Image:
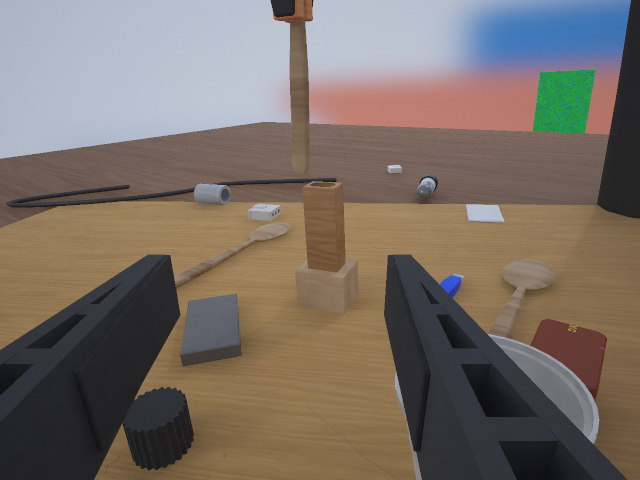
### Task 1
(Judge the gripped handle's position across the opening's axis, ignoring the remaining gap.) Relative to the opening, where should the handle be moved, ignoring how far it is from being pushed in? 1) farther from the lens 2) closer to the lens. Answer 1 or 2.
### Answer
2
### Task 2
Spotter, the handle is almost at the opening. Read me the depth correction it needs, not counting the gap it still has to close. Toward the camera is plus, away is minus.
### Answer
+4.8 mm
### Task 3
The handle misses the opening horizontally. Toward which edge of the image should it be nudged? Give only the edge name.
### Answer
right
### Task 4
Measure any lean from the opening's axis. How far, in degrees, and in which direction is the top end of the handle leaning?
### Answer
2° to the right
